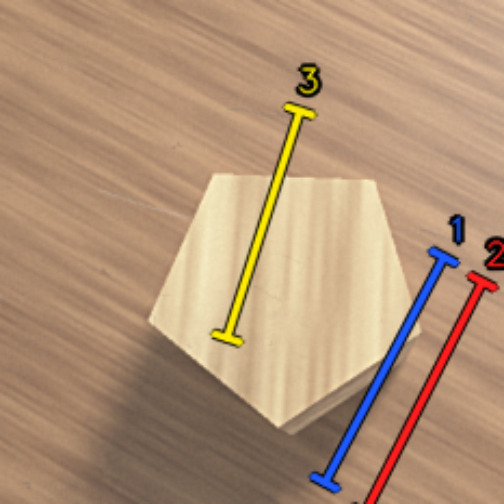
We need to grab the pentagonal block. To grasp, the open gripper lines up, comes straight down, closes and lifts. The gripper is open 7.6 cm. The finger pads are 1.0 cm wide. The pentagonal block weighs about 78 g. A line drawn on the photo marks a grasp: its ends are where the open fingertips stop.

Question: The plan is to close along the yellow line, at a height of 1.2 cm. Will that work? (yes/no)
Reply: no
